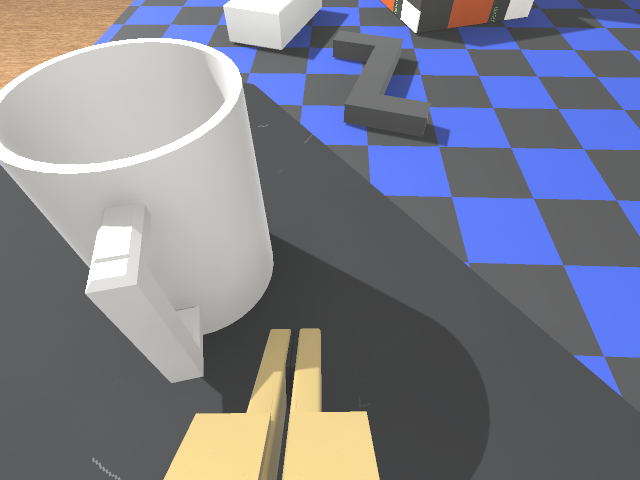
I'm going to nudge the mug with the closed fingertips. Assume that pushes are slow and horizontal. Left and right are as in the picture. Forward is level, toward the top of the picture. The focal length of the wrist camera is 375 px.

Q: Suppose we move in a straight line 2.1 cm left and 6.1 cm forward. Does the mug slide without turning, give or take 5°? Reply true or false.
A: false
